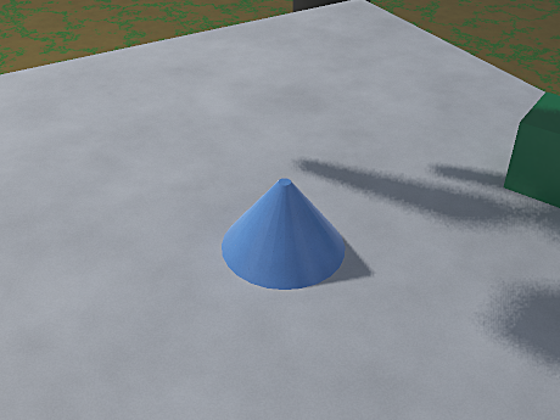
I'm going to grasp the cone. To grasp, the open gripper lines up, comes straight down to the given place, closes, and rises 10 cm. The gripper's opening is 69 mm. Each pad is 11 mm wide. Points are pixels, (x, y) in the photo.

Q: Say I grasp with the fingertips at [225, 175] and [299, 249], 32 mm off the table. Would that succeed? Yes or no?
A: No
